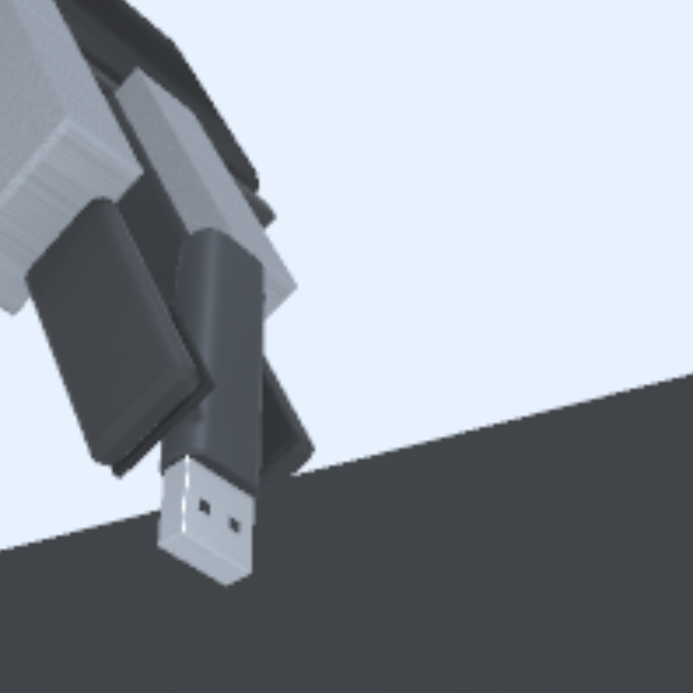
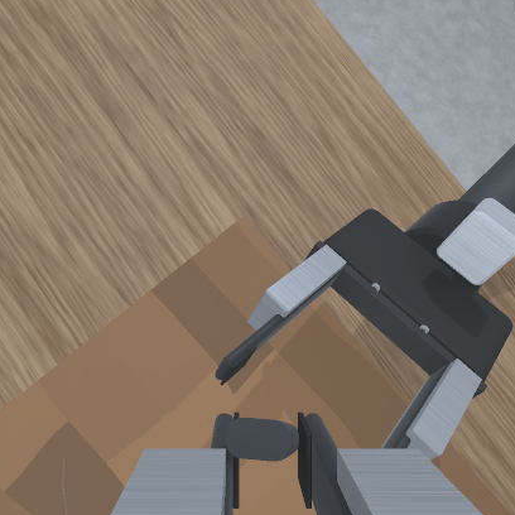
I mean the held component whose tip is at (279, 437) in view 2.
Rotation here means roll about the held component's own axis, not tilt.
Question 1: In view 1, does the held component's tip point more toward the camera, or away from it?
Toward
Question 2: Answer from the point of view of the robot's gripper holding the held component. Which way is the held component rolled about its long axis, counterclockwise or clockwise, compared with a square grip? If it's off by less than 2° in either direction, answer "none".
Clockwise
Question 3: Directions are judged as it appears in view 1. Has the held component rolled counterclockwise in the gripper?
Yes
